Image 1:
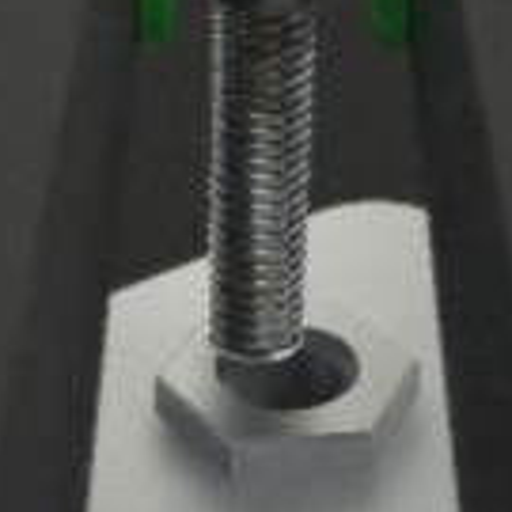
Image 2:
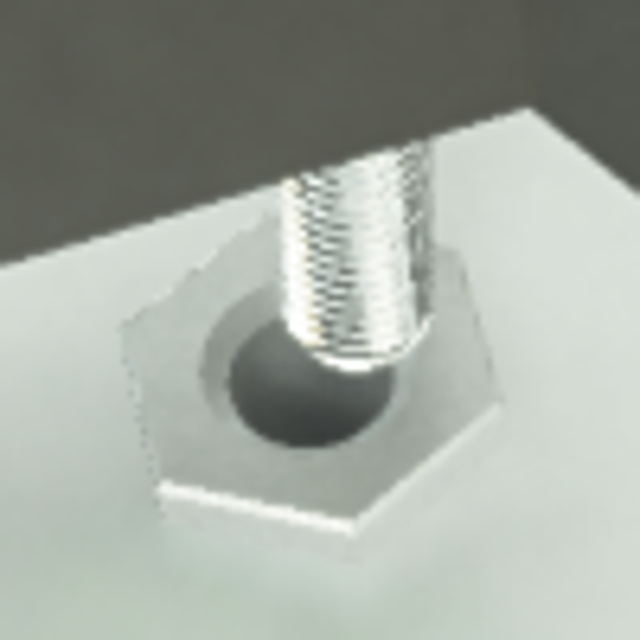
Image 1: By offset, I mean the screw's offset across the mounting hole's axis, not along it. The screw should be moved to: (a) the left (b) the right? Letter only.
b

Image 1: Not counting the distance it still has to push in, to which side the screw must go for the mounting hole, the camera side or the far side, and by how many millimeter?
To the camera side, 3 mm.

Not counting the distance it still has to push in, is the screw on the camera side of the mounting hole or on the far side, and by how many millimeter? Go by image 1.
On the far side, 3 mm.

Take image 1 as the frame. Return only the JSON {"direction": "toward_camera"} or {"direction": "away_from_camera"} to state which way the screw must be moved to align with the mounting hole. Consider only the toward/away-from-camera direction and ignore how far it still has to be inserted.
{"direction": "toward_camera"}

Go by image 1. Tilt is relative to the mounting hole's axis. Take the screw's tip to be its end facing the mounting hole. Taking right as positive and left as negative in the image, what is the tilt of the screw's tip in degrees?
-2°

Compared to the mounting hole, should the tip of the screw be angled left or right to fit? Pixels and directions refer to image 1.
Right.

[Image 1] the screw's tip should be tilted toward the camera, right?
no

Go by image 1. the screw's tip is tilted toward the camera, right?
yes

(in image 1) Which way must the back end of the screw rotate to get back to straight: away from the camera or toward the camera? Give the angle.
Toward the camera, 4°
